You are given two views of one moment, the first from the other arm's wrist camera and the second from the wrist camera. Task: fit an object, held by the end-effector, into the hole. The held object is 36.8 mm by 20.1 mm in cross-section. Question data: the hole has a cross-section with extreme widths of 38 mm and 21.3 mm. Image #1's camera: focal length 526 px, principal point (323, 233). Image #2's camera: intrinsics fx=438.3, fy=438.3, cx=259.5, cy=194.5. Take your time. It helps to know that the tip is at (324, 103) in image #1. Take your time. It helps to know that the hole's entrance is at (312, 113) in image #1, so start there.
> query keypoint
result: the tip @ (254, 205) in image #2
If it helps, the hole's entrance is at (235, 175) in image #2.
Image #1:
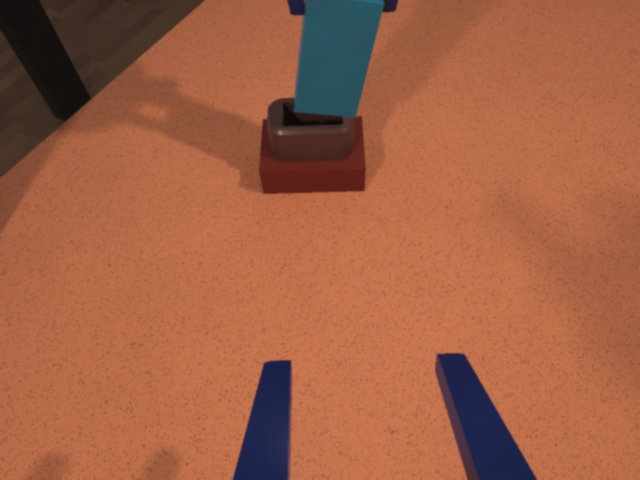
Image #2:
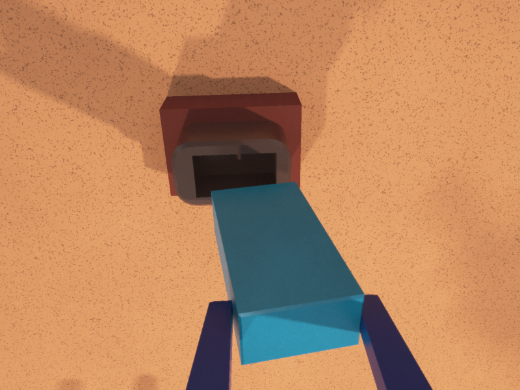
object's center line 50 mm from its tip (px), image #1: (337, 32)
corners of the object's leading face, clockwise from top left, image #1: (295, 90), (352, 95), (354, 117), (295, 112)
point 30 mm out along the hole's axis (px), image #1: (310, 75)
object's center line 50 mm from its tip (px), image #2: (281, 275)
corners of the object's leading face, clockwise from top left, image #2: (212, 191), (293, 182), (292, 219), (215, 228)
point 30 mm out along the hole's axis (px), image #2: (234, 207)
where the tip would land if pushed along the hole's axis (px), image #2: (253, 190)
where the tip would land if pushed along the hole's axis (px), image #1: (325, 121)
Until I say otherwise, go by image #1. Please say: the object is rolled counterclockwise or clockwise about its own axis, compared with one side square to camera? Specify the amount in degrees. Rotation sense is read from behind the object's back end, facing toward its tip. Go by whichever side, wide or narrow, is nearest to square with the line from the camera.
counterclockwise, 8°
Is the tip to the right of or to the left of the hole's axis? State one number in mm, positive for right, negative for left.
7.9
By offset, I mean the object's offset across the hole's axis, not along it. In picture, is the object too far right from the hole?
Yes
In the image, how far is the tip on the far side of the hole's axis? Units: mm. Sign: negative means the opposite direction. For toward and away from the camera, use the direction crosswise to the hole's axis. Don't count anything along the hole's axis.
-8.1
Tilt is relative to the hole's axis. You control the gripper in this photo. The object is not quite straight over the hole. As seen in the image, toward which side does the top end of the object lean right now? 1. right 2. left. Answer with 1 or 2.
1
